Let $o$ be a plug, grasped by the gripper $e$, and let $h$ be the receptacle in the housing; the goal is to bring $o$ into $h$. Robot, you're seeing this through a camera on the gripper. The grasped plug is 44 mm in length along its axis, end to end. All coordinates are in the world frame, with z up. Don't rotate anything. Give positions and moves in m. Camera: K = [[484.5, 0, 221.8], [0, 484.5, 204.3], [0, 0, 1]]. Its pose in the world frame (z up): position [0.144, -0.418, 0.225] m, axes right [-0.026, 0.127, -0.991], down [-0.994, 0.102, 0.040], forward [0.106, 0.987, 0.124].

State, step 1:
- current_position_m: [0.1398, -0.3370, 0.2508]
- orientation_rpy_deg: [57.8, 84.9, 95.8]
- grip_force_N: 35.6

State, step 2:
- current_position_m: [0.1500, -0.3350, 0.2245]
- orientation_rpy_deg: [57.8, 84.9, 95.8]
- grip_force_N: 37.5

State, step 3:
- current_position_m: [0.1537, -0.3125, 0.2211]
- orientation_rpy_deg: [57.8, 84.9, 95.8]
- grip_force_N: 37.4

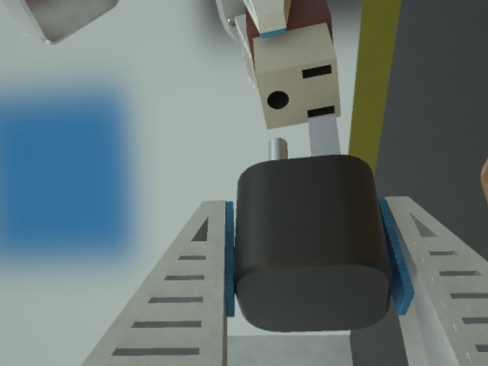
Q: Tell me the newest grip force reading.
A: 37.4 N

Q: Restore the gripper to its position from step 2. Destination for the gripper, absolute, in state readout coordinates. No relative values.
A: [0.1500, -0.3350, 0.2245]
